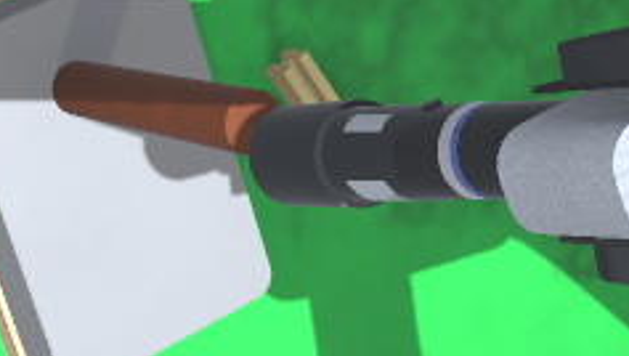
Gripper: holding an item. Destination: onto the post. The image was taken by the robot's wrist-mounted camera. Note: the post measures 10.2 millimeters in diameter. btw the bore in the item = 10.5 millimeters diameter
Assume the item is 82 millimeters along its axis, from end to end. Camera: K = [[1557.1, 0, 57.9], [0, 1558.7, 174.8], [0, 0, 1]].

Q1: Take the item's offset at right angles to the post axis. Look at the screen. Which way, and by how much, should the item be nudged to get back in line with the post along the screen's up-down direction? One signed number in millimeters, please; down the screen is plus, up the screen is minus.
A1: -3.5 mm
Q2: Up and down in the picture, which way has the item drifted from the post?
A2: Down
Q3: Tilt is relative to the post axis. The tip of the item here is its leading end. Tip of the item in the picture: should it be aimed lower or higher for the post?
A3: higher
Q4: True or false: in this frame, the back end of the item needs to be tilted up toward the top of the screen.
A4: False
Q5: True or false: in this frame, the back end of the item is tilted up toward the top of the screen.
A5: True
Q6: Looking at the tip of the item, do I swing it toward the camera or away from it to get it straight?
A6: Toward
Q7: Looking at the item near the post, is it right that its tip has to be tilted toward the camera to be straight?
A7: Yes
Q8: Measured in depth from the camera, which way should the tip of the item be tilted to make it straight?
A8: Toward the camera
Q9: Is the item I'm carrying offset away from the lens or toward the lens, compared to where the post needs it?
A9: It's offset away from the lens.
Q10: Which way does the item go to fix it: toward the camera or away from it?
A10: Toward the camera, 1.8 mm.
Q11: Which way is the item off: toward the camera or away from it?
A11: Away from the camera, 1.8 mm.
